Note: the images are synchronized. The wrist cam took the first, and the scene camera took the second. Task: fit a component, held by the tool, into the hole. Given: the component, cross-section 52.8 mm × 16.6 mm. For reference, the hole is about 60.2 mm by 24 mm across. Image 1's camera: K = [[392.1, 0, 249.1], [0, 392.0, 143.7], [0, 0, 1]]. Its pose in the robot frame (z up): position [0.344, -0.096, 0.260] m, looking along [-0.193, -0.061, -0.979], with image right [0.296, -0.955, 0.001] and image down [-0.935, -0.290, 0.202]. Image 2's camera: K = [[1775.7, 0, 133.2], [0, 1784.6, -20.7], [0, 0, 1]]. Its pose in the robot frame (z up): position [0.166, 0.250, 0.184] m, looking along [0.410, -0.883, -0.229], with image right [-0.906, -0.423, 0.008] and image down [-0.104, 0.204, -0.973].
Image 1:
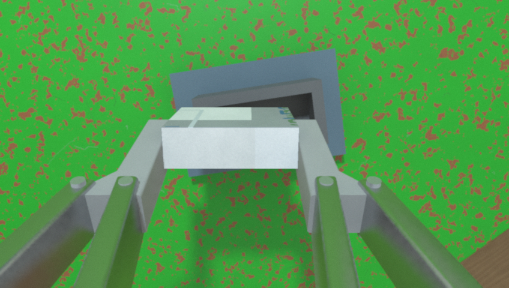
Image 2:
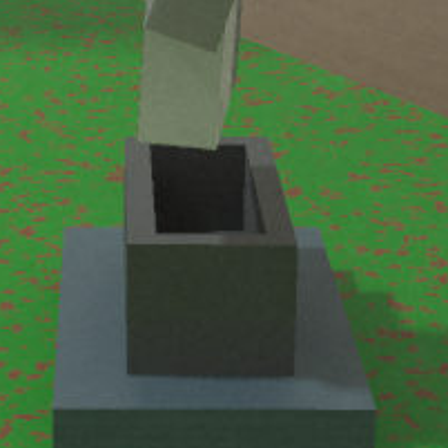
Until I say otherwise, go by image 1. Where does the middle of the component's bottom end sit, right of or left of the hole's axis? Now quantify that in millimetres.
left, 13.8 mm
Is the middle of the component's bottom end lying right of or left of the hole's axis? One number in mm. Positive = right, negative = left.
-13.8
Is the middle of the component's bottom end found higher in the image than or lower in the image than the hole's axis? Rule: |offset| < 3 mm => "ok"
ok
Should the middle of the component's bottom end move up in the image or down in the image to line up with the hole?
down
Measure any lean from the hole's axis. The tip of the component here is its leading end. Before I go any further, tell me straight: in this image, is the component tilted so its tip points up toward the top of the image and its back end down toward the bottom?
Yes
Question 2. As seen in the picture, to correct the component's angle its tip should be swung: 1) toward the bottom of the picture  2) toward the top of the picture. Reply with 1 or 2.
1
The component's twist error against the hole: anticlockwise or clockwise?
The twist error is clockwise.
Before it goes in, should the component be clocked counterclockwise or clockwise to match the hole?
counterclockwise
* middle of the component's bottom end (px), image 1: [234, 123]
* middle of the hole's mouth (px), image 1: [260, 121]
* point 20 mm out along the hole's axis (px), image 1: [262, 127]
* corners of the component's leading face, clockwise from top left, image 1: [181, 107], [287, 107], [287, 139], [182, 139]
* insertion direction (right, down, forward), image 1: [0.00, -0.20, 0.98]
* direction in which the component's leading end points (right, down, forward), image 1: [0.00, -0.25, 0.97]
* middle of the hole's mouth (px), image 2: [203, 186]
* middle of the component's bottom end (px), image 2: [189, 108]
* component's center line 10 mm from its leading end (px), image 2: [192, 65]
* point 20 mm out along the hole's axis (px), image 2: [205, 103]
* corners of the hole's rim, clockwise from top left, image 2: [149, 144], [245, 144], [266, 234], [155, 233]
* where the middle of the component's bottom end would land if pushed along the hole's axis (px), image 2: [187, 206]
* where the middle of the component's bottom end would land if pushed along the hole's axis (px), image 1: [236, 117]
